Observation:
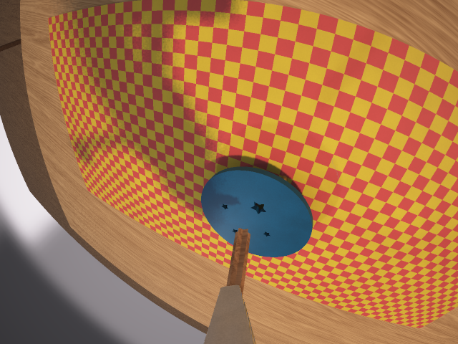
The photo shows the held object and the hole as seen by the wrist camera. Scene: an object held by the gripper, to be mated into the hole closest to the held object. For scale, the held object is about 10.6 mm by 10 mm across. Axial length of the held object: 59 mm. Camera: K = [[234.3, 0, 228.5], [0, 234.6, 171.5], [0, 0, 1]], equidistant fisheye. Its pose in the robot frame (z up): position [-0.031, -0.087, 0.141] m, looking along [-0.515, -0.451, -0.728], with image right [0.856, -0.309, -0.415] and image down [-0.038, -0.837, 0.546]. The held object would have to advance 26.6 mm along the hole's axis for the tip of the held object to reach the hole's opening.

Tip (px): [243, 231]
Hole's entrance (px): [258, 208]
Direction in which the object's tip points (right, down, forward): [0.15, -0.67, 0.73]
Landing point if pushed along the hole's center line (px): [256, 206]

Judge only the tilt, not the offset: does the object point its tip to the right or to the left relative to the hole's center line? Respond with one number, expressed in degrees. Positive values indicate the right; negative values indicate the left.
-17

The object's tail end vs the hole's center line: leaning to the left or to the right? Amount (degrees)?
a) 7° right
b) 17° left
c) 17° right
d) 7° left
c

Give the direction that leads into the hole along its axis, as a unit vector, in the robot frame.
[0.00, 0.00, -1.00]

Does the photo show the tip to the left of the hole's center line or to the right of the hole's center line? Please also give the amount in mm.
Left, 2 mm

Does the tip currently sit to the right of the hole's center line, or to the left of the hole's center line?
Left

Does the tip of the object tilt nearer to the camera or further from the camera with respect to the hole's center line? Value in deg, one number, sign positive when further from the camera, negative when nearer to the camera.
-2

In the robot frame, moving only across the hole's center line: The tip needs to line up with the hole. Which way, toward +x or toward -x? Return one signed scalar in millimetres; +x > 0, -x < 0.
2

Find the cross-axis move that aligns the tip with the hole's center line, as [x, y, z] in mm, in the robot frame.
[1.7, -1.6, 0.0]
